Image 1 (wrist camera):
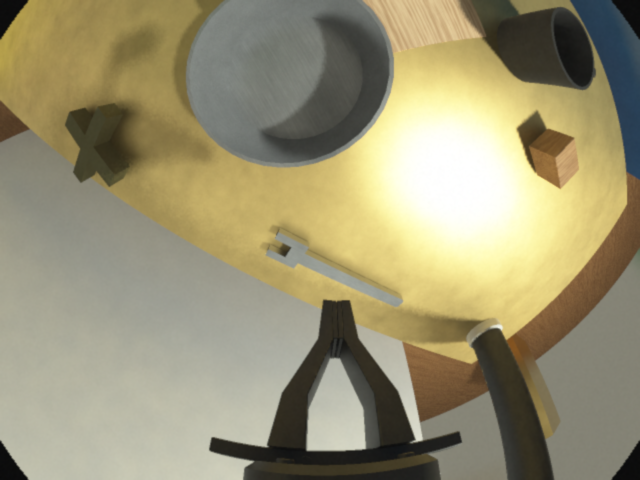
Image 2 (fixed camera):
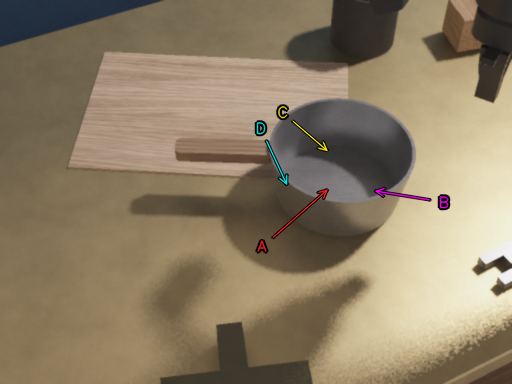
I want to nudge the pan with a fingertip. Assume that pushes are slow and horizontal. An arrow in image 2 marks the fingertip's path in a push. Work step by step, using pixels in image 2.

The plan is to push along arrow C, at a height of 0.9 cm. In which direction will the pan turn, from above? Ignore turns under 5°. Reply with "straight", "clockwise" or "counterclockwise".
Center of mass: [334, 173]
Path: [292, 121] to [326, 150]
Looking along the push, its line passes 2.8 cm left of the center of mass.
Pushing on the left turns it clockwise.
Answer: clockwise
